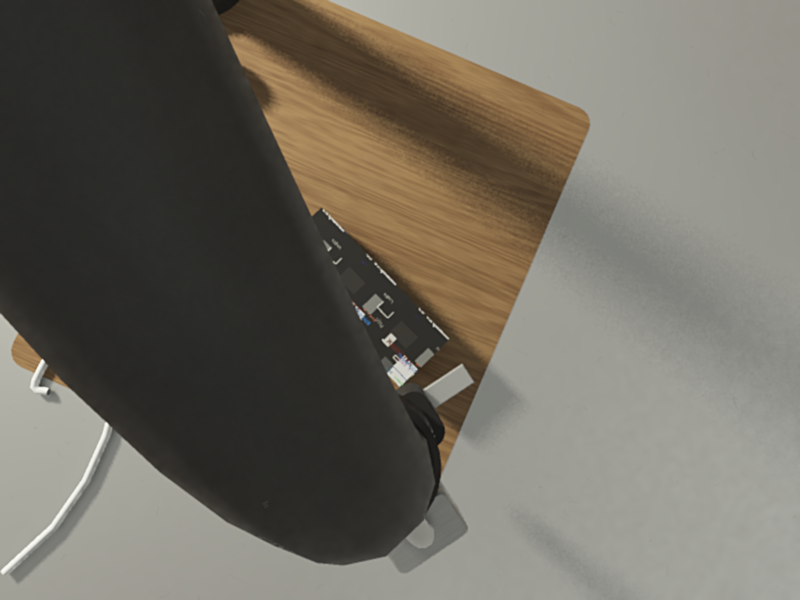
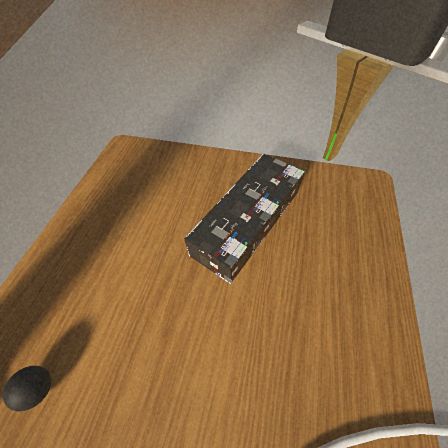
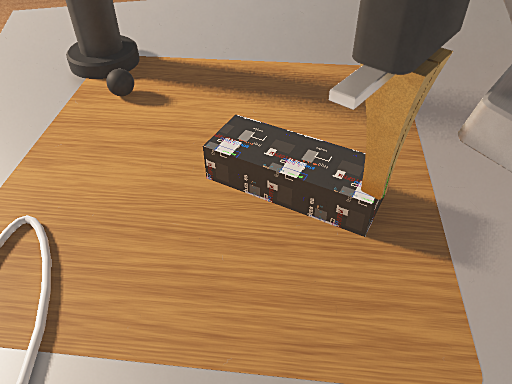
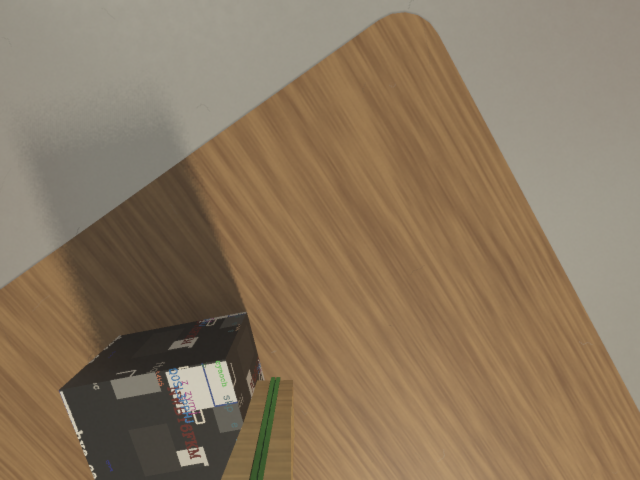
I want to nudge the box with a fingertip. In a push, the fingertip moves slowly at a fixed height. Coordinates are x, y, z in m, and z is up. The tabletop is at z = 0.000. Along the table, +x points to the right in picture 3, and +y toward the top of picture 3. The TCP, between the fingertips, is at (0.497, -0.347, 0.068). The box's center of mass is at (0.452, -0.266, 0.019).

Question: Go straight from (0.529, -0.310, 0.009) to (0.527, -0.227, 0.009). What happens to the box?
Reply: It slides, and turns counterclockwise by about 25° (seen from above).
